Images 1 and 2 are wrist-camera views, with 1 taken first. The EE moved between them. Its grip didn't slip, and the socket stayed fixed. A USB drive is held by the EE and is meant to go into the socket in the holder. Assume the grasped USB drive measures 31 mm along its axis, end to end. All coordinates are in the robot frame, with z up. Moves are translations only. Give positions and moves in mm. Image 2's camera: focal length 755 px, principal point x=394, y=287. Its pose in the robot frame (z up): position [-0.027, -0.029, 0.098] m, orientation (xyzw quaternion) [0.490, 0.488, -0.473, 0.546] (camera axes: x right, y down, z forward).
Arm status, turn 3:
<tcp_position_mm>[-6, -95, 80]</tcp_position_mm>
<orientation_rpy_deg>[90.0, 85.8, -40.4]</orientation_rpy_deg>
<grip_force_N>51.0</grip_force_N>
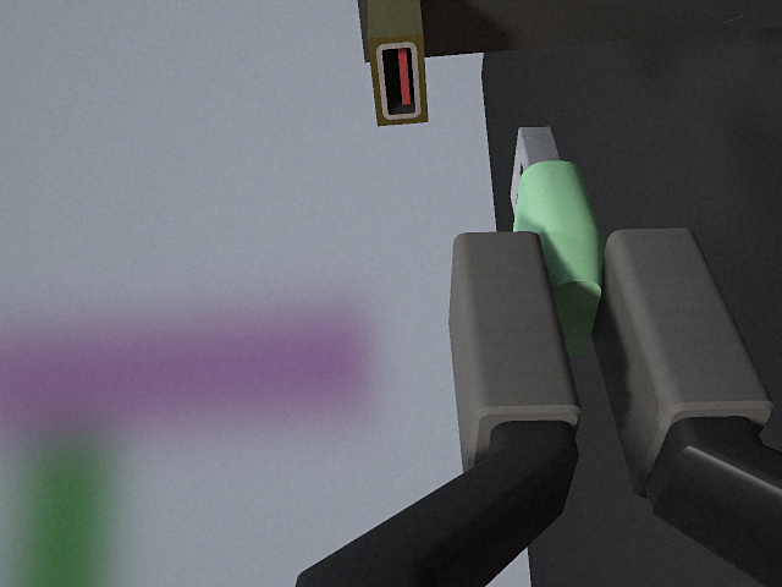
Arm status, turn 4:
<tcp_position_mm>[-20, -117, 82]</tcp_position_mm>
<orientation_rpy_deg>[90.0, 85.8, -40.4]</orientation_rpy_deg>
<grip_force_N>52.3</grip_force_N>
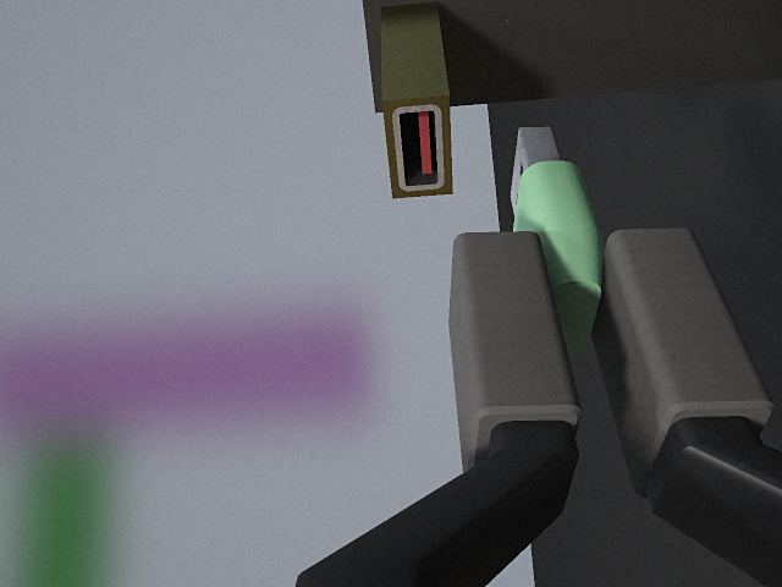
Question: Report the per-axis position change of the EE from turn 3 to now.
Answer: [-14, -22, 2]

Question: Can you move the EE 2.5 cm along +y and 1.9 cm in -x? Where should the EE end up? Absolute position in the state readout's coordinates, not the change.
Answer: [-39, -92, 82]

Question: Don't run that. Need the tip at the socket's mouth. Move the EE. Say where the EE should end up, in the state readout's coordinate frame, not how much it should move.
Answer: [-23, -116, 98]
